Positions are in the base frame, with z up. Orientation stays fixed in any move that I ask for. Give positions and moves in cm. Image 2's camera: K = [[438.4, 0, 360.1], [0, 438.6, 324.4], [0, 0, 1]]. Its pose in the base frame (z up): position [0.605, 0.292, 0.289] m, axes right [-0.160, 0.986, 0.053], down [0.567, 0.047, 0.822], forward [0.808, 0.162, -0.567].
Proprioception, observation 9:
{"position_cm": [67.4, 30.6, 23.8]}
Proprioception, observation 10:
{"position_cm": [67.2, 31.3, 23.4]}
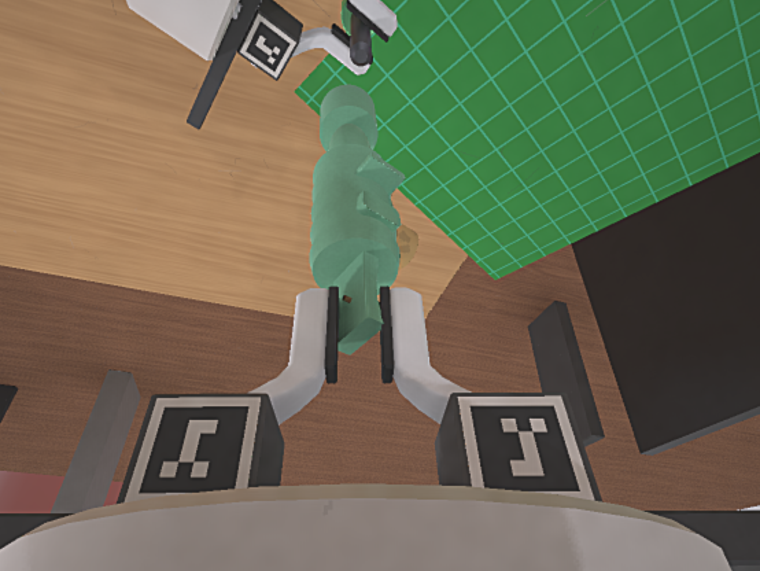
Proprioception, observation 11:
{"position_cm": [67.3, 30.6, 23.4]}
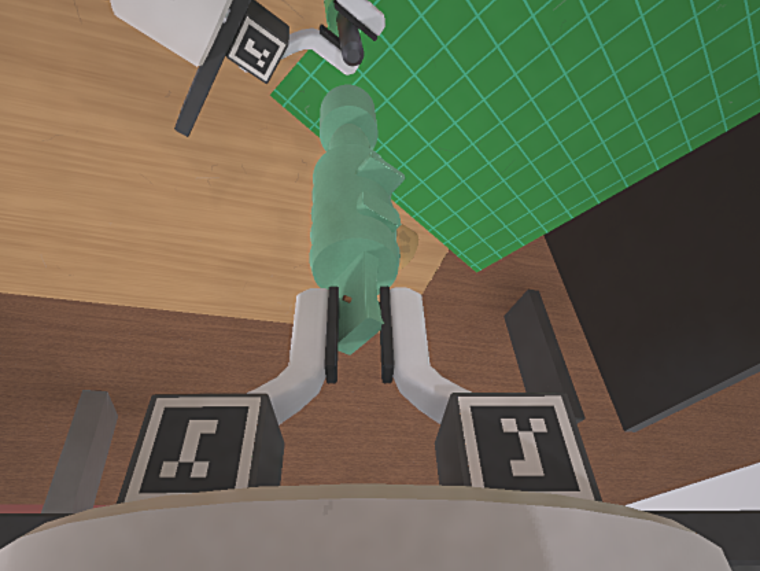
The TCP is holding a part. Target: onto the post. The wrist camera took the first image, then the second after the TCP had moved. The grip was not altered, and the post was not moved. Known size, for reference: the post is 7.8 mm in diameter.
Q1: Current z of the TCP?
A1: 23.4
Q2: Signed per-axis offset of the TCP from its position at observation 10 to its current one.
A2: [0.1, -0.7, 0.0]
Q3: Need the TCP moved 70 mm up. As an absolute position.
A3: [67.3, 30.6, 30.4]
